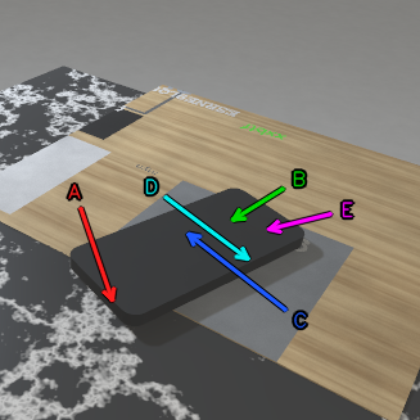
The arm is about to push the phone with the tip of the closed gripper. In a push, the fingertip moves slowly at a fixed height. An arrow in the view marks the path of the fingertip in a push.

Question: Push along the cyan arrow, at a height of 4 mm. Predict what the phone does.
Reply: It slides, and turns clockwise by about 40° (seen from above).

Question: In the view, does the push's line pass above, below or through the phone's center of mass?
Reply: Above it

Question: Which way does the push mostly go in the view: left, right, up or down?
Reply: right

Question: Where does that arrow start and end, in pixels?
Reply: From (165, 197) to (247, 258)
